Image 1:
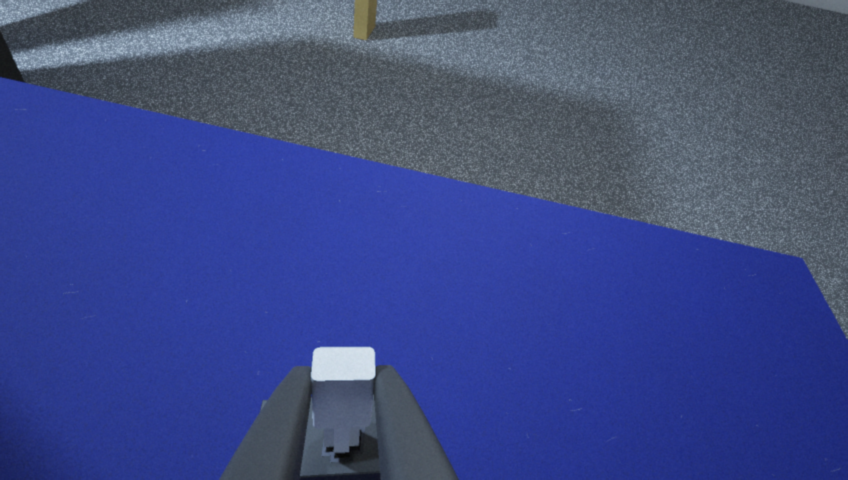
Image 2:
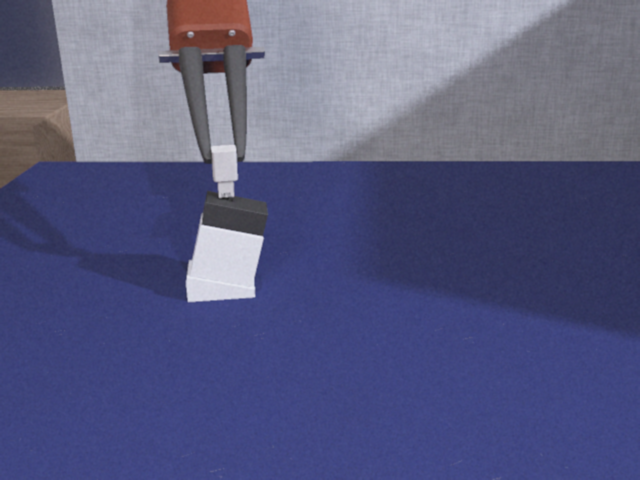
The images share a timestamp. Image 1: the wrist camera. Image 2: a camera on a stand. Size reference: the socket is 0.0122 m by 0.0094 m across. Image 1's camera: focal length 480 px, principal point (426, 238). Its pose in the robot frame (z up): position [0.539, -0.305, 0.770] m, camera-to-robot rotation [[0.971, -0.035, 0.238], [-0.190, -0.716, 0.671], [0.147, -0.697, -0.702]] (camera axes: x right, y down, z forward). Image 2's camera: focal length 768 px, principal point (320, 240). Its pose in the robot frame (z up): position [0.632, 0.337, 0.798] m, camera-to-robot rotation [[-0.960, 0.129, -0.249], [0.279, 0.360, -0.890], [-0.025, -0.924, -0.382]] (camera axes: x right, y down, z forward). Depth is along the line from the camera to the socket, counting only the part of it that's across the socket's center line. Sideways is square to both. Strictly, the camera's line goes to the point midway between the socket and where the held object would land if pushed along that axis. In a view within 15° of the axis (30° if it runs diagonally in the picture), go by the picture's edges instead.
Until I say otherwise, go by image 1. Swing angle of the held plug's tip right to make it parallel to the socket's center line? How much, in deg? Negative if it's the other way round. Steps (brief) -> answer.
Tip at (341, 437)
30 mm back along its center line: (343, 384)
If it were straight, that would be at (317, 397)
The difference has a component of 29.3 px right
At about 3.45 px/mm, that's 29.3 / 3.45 = 8.5 mm
Its rear end leans asin(8.5 / 30) = 16° that way, so its tip points left
So: 16
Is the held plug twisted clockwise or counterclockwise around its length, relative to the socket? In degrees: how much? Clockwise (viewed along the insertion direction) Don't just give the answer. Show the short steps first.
Across its tip, its midline runs from (324, 438) to (358, 437)
Matched to the socket, that would run from (324, 436) to (358, 438)
So it's rolled about 6° counterclockwise
So: 6° counterclockwise
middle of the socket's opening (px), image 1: (343, 440)
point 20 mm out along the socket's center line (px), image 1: (328, 416)
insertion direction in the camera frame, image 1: [0.12, 0.70, 0.71]
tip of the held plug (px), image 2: (226, 195)
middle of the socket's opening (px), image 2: (225, 198)
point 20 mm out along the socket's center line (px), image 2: (230, 174)
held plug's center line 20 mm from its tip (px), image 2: (224, 172)
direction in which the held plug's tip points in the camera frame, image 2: [-0.01, 0.86, 0.51]
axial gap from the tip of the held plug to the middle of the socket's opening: 2.8 mm
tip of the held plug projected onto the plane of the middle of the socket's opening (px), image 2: (225, 198)
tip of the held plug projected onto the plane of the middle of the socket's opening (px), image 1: (343, 440)
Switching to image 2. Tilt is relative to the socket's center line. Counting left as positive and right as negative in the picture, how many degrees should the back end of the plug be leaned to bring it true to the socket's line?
-13°
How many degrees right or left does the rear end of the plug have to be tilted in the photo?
13° right.
